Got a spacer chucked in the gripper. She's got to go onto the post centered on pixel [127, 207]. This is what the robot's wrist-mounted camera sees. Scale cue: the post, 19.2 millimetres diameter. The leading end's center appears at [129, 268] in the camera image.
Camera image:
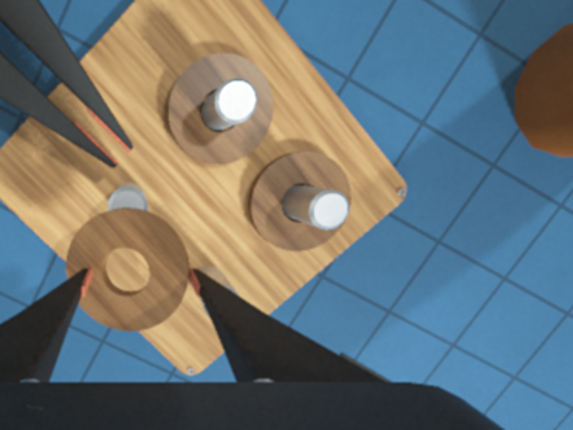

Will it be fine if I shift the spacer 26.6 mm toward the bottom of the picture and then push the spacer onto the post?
Not yet. That move goes the wrong way. Swing the spacer's back end 13° to the right, pivoting on its leading end. Shift the spacer 26.6 mm toward the top of the picture. Then slide it straight on.
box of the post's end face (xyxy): [111, 190, 144, 223]
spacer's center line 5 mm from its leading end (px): [126, 270]
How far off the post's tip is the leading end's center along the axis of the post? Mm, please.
Unclear from nearly end-on: about 2 to 22 mm. A look from the side would help.
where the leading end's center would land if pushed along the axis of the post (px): [129, 261]
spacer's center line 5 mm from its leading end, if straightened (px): [128, 271]
